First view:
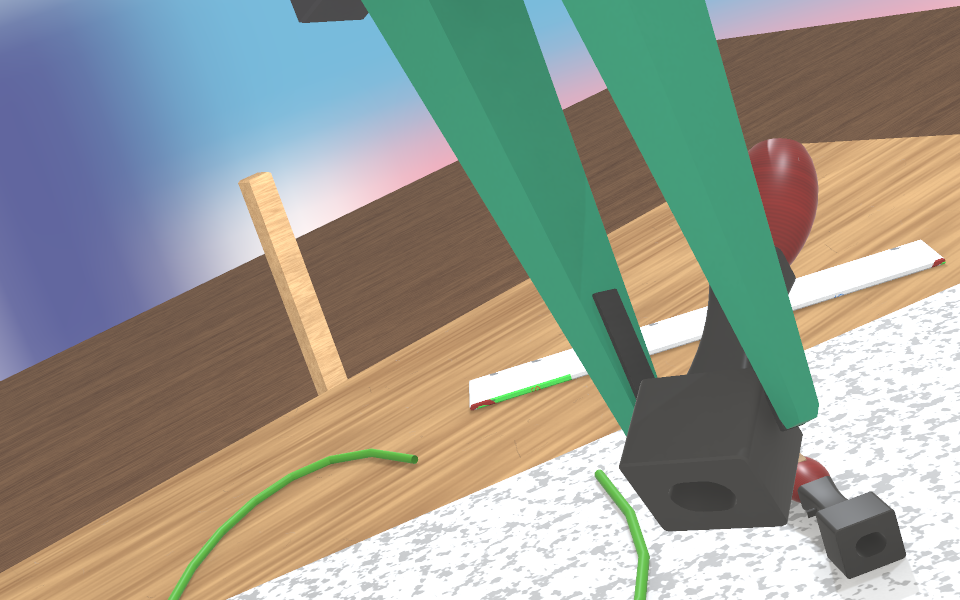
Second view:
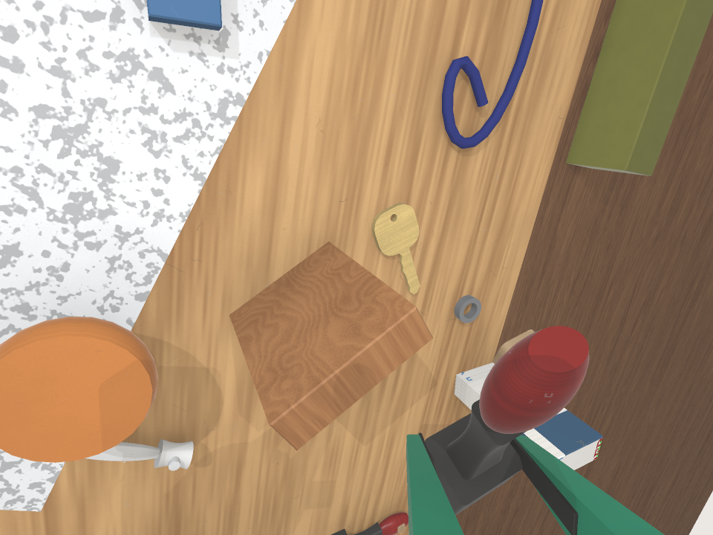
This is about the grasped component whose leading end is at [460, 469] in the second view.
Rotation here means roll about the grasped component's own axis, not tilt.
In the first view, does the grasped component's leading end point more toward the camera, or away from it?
toward
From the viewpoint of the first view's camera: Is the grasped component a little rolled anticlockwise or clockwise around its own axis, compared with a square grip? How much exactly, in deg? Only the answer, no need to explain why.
clockwise, 27.6°
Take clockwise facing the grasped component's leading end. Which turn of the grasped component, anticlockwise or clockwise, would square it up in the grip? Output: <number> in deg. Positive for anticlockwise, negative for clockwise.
27.6
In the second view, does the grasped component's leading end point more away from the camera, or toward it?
away
